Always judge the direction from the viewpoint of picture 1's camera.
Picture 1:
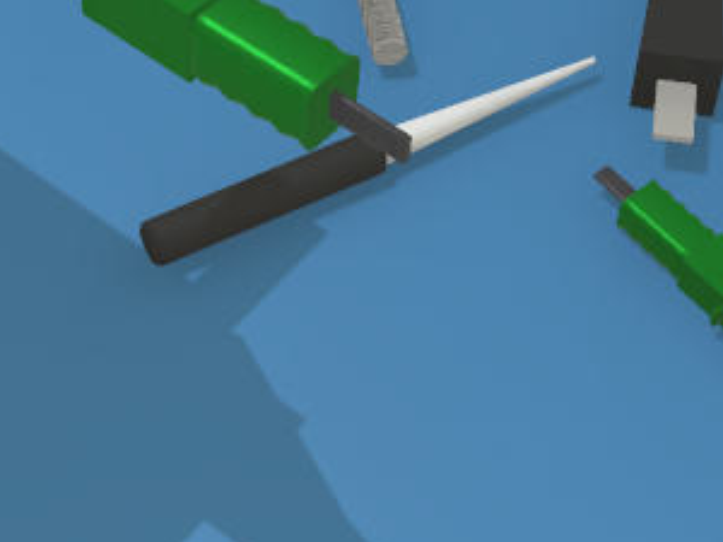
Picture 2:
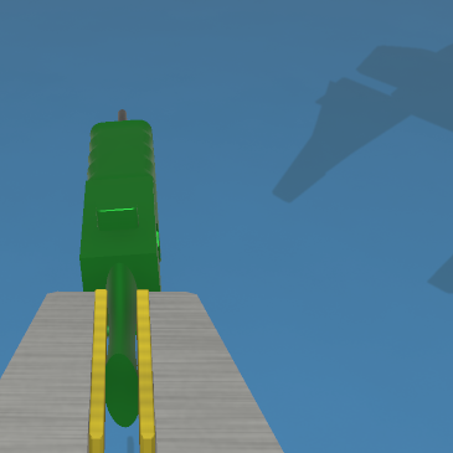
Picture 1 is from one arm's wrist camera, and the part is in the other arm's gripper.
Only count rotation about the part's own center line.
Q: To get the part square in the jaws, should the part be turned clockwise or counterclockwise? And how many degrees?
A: counterclockwise, 4.9°
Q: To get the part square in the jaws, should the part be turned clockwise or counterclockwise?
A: counterclockwise
